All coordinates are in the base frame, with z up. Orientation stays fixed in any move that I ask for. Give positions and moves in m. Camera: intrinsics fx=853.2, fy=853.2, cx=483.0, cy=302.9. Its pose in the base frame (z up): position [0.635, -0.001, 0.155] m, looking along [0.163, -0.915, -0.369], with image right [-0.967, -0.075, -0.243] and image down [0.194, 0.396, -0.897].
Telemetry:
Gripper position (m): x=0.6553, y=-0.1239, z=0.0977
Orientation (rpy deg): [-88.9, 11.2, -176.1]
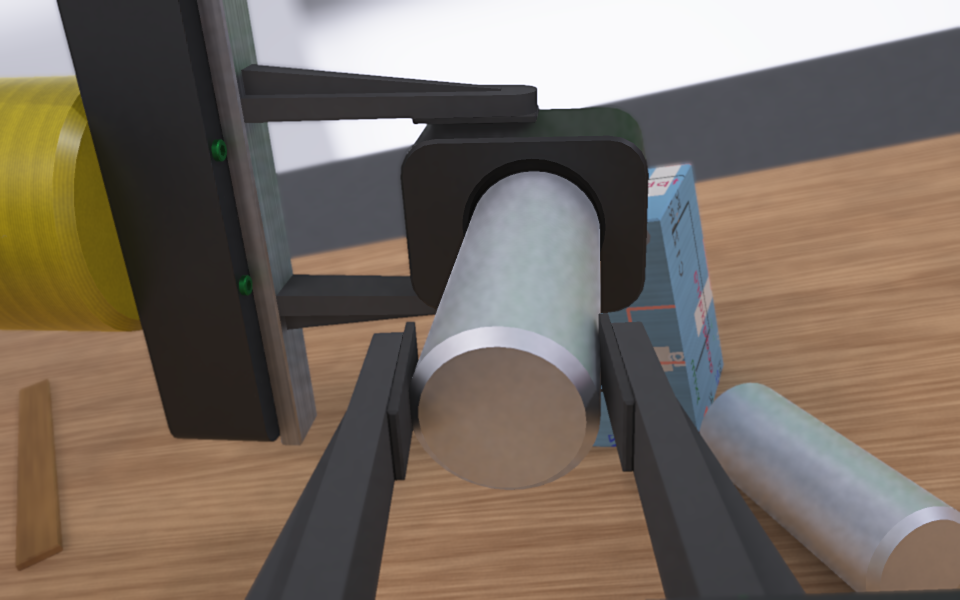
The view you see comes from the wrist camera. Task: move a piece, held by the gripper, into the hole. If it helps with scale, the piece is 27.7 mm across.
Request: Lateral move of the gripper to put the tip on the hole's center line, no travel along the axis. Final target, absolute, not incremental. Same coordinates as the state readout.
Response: x=0.6559, y=-0.1239, z=0.0977
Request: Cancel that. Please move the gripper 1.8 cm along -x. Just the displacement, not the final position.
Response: x=-0.0180, y=0.0000, z=0.0000
